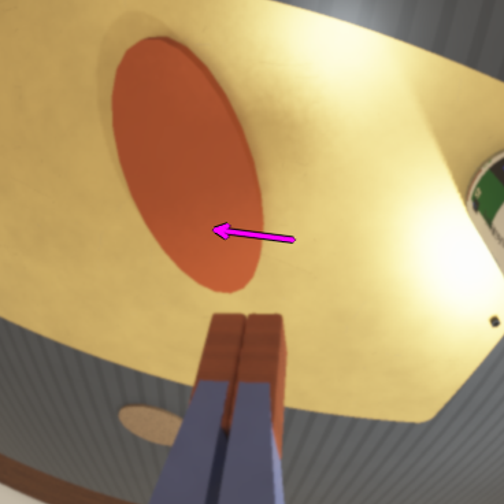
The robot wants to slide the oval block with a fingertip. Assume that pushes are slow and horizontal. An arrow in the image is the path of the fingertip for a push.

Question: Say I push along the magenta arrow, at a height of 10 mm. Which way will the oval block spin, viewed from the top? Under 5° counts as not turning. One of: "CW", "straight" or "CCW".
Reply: CW
